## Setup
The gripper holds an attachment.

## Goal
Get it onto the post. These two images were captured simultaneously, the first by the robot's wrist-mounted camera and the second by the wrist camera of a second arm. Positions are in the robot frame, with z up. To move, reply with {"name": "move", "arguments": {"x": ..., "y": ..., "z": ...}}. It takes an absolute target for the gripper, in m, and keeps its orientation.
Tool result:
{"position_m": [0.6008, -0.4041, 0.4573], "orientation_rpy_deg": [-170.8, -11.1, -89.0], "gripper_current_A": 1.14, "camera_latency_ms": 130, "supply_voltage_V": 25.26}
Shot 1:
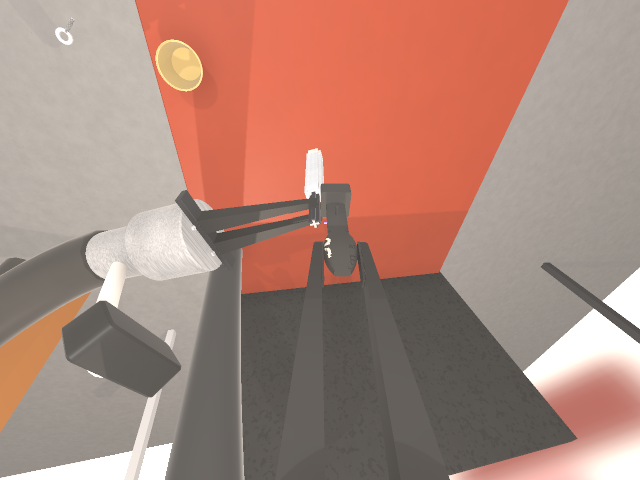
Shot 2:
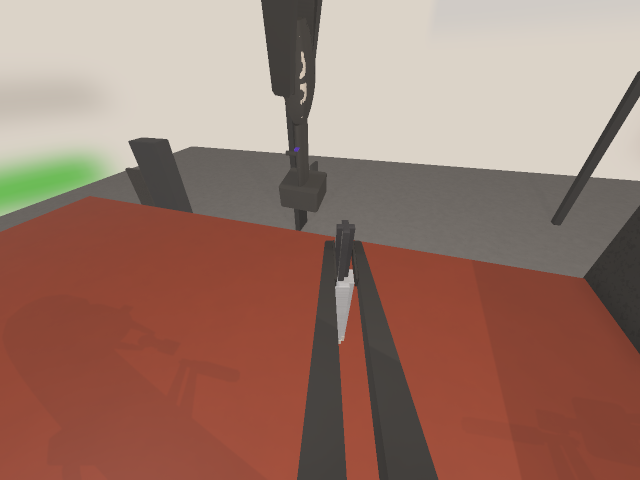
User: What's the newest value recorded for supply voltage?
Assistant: 25.26 V
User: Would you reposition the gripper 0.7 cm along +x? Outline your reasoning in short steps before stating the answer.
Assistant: Now at [0.6008, -0.4041, 0.4573]
Move by [0.0070, 0.0000, 0.0000]
x: 0.6008 + 0.0070 = 0.6078
y: -0.4041 + 0.0000 = -0.4041
z: 0.4573 + 0.0000 = 0.4573
So: {"name": "move", "arguments": {"x": 0.6078, "y": -0.4041, "z": 0.4573}}
